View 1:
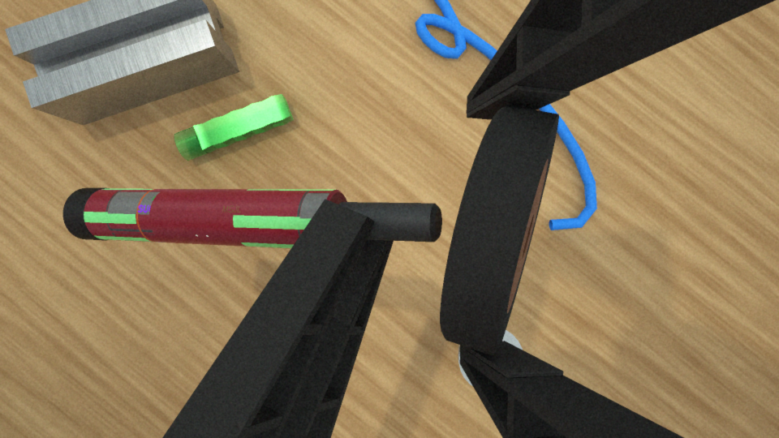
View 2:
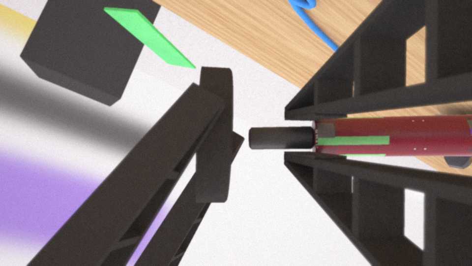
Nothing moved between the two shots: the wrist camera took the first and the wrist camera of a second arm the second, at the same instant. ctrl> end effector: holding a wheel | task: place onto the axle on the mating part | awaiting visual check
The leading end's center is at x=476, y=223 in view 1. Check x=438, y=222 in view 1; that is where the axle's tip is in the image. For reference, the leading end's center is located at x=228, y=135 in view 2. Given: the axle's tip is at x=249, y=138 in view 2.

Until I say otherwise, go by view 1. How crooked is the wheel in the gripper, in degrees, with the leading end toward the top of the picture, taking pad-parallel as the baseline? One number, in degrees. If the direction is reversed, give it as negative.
13
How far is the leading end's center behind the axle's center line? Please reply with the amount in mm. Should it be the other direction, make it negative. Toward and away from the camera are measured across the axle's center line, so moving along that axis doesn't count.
1
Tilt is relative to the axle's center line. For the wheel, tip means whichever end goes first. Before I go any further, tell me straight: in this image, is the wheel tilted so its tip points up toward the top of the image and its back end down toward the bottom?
Yes
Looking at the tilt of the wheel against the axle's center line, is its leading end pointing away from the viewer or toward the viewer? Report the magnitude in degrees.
0°
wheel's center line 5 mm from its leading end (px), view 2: x=215, y=134
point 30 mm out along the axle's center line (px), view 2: x=173, y=139
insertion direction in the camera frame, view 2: [0.99, -0.02, -0.13]
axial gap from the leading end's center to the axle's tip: 8 mm
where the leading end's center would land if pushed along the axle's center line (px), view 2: x=249, y=135
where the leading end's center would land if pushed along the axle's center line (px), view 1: x=440, y=222
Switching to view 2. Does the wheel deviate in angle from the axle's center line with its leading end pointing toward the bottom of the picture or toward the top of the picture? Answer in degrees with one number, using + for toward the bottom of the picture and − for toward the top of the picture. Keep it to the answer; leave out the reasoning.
3
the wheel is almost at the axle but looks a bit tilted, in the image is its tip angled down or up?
its tip is angled down.
